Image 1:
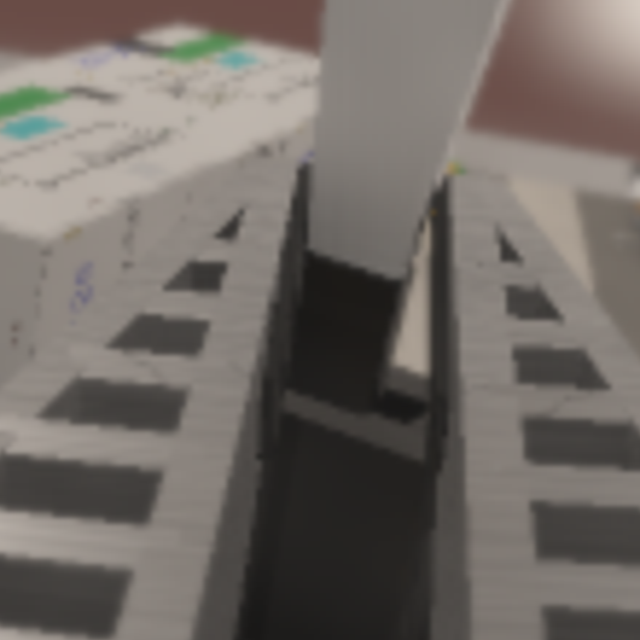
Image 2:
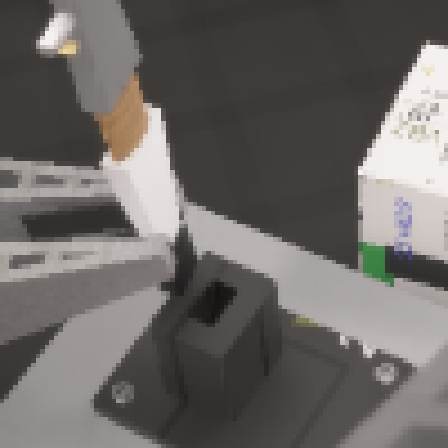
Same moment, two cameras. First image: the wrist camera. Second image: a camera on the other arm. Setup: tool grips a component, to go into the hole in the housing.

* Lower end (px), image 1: [325, 389]
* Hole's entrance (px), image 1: [371, 396]
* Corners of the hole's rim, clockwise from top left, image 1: [303, 387], [337, 369], [438, 405], [407, 425]
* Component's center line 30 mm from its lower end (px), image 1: [407, 37]
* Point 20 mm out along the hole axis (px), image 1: [411, 172]
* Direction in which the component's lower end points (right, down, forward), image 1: [-0.18, 0.93, 0.33]
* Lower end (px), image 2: [179, 276]
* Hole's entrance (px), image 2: [213, 302]
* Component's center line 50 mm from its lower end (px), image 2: [117, 98]
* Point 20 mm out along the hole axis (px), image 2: [201, 234]
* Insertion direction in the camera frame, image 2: [-0.03, 0.63, 0.78]
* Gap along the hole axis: 2.7 mm
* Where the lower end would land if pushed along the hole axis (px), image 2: [181, 285]
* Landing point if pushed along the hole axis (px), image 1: [319, 419]

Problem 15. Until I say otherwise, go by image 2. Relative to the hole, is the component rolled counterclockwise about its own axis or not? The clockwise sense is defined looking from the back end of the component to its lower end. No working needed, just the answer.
Yes

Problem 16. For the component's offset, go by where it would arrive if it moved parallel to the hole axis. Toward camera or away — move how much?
5.6 mm toward the camera.

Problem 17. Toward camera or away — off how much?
5.6 mm away from the camera.

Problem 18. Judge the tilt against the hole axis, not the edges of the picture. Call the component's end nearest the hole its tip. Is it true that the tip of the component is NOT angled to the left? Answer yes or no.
yes

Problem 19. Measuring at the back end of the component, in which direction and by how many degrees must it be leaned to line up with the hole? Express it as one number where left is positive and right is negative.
-6°

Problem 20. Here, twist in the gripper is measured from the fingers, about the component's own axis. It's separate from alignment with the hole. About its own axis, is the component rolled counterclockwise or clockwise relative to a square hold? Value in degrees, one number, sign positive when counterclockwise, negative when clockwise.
-16

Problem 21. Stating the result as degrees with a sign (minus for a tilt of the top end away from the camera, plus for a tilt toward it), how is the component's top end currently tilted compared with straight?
+2°

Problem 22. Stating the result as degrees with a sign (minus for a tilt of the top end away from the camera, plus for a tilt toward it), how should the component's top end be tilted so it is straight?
-2°

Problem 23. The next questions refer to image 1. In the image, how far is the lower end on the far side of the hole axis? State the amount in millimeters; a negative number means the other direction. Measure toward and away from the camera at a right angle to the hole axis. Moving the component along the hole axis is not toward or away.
-6.8

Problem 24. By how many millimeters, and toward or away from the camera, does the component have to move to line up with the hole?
6.8 mm away from the camera.
